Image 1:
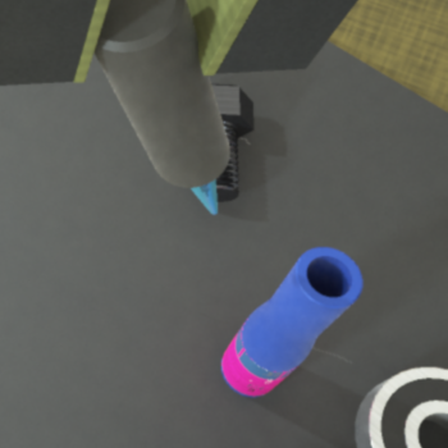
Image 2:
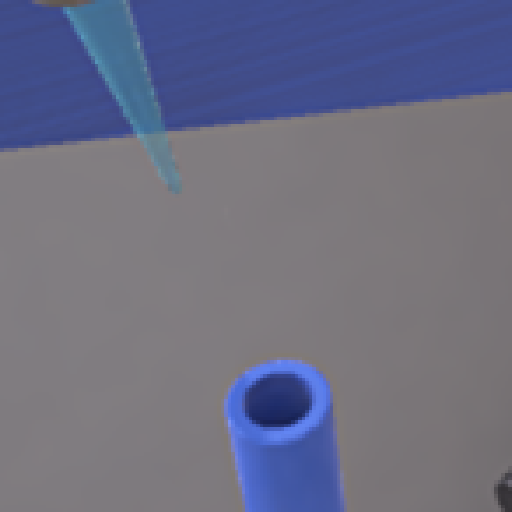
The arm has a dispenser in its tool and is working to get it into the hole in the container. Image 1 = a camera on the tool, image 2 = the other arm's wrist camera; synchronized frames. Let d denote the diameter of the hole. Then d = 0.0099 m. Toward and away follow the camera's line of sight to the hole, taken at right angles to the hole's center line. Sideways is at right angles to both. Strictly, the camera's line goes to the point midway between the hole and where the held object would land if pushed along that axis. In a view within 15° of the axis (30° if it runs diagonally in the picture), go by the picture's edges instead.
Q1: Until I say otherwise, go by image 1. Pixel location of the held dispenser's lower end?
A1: (213, 210)

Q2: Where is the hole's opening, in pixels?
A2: (329, 276)

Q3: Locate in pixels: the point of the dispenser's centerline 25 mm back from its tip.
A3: (198, 172)

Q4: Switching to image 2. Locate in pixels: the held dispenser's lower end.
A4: (176, 190)

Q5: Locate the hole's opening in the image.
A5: (278, 400)

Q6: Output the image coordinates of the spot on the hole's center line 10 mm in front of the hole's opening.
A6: (270, 354)

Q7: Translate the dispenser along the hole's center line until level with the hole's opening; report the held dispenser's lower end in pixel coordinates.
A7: (193, 270)

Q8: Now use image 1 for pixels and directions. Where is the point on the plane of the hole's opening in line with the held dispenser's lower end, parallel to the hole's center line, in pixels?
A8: (205, 235)

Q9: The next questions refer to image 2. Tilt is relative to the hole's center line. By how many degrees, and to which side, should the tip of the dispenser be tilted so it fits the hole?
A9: 10° to the left

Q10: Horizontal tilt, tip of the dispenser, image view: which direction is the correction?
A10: Left

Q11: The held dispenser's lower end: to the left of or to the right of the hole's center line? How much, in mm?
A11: 8.5 mm left

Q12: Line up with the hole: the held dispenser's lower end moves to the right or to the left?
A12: Right

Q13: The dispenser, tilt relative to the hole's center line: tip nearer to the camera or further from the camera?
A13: Nearer

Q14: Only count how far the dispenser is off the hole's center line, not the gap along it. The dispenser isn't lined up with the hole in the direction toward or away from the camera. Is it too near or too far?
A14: Too far

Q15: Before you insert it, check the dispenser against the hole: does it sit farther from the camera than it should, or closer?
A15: Farther
